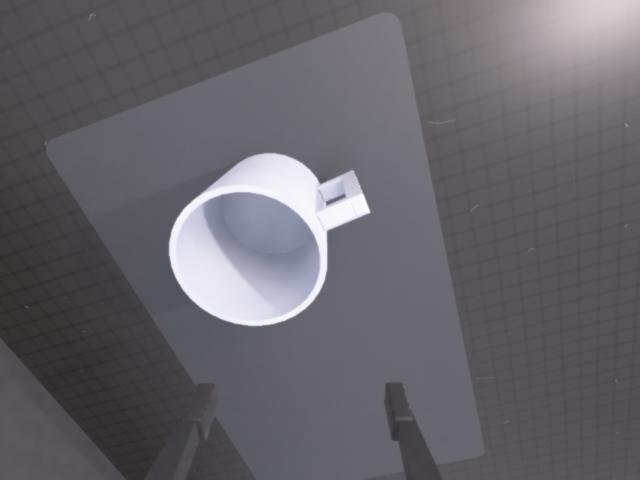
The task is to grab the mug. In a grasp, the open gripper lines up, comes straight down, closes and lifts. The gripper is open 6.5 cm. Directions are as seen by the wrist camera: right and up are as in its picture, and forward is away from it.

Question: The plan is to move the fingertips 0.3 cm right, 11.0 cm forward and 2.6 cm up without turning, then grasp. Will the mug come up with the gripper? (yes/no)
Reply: no

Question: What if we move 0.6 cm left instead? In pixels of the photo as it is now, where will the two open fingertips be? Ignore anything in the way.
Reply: [201, 392] and [369, 391]

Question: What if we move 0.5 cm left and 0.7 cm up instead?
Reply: [203, 374] and [371, 373]
